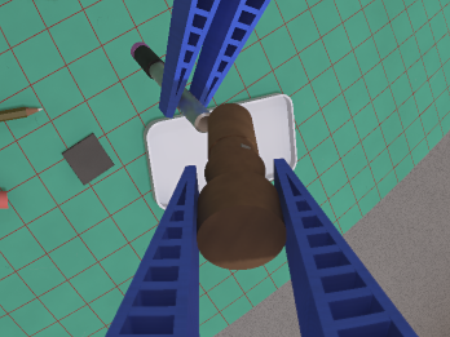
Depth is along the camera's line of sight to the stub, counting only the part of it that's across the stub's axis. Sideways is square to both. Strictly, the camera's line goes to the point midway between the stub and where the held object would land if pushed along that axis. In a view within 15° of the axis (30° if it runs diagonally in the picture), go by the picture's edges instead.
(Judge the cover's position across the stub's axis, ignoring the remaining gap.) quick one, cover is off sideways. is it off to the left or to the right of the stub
to the right
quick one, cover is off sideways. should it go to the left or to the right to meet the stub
to the left
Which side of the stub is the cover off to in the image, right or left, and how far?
Right, 7 mm
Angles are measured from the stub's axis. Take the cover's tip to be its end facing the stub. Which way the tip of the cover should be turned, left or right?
It should be turned to the left.
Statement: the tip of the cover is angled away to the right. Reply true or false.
true
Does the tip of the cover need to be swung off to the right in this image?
No.
